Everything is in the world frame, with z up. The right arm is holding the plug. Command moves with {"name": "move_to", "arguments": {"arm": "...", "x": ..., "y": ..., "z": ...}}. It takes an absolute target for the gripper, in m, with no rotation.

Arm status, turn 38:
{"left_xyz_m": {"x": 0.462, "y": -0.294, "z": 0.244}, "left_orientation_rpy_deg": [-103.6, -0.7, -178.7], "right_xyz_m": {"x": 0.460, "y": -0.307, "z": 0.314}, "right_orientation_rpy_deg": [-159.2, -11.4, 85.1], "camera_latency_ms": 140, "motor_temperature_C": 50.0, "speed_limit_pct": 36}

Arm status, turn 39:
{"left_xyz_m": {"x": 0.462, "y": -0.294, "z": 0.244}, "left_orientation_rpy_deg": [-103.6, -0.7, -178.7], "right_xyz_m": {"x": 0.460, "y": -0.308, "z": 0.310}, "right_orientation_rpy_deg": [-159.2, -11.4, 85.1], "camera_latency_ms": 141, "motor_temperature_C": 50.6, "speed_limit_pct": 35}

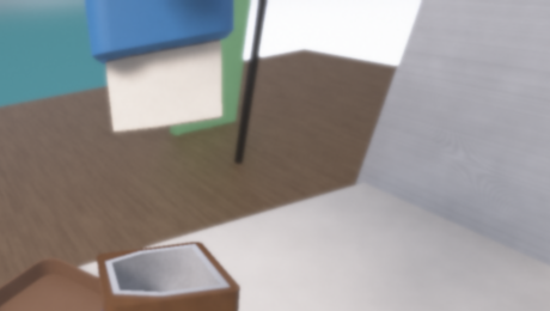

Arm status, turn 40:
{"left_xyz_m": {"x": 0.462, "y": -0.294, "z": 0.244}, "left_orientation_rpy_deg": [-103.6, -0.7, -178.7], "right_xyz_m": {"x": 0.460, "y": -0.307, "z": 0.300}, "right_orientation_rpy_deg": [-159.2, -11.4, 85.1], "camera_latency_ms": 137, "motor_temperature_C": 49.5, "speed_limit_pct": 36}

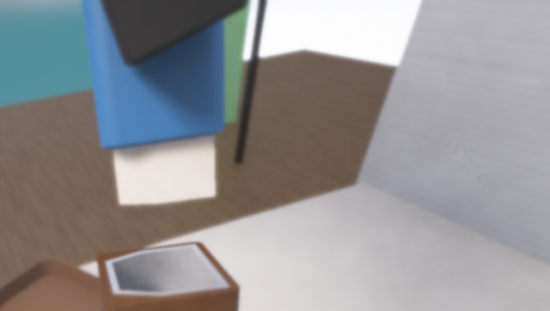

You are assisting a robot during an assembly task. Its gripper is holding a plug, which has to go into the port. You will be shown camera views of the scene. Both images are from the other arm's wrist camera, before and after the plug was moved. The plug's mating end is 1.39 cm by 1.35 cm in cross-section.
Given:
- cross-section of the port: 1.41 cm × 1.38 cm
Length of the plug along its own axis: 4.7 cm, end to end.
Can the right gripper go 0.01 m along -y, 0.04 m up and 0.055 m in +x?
{"name": "move_to", "arguments": {"arm": "right", "x": 0.515, "y": -0.317, "z": 0.340}}
